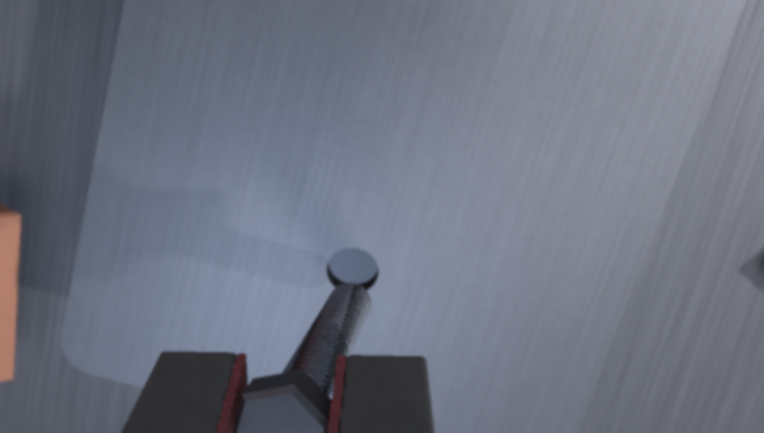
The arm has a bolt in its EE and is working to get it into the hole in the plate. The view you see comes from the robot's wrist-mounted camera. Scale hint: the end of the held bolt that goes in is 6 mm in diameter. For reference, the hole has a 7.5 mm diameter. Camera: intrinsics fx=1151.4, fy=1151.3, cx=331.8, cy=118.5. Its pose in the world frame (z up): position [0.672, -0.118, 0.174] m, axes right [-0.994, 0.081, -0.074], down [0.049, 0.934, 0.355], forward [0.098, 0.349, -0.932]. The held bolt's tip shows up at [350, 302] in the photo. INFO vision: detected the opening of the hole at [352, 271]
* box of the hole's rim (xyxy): [326, 247, 378, 293]
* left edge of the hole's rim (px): [326, 267]
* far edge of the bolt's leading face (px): [347, 322]
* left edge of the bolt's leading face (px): [329, 298]
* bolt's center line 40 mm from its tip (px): [288, 417]
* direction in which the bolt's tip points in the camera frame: [0.17, -0.14, 0.97]
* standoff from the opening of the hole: 8.8 mm
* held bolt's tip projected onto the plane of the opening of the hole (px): [354, 271]
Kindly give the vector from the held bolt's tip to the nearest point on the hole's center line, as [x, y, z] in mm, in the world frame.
[0.2, -0.1, 0.0]
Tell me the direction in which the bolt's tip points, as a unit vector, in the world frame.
[-0.08, 0.22, -0.97]
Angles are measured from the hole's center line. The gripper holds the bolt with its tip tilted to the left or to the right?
The tip is tilted to the right.
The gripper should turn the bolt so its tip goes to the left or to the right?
So the tip goes to the left.
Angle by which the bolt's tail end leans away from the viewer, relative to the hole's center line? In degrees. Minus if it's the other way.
-12
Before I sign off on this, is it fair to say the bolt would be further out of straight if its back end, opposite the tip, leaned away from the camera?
No
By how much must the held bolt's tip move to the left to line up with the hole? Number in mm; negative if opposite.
0.2
